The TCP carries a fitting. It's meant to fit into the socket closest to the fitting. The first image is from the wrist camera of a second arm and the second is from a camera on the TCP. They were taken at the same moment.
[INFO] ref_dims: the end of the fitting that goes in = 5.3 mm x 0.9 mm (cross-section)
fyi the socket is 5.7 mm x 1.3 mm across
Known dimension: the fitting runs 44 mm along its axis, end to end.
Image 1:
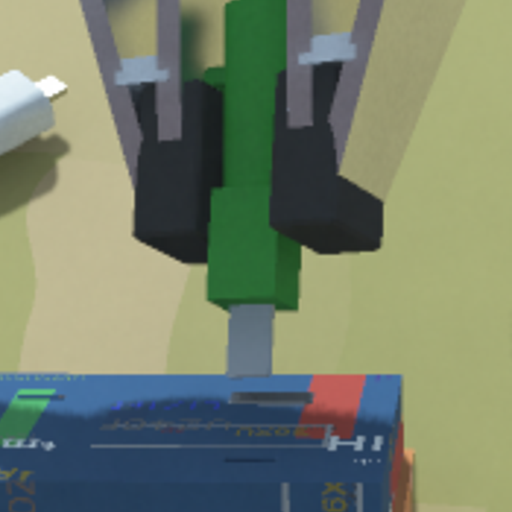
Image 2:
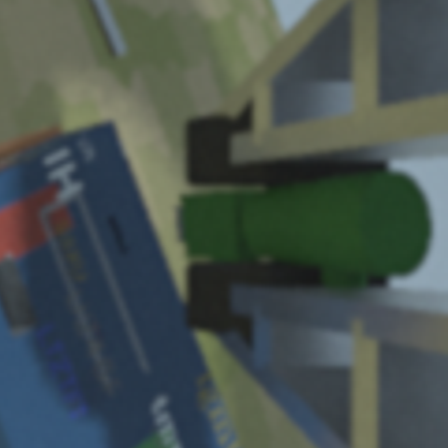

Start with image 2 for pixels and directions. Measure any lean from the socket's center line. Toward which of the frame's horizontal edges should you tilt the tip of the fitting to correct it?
Toward the bottom edge

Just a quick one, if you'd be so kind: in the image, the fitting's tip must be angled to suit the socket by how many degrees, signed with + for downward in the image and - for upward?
+5°

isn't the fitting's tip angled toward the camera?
no

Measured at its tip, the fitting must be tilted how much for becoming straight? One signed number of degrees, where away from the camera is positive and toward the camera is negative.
-28°

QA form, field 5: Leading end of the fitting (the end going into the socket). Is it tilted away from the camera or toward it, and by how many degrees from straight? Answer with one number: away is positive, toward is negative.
28°
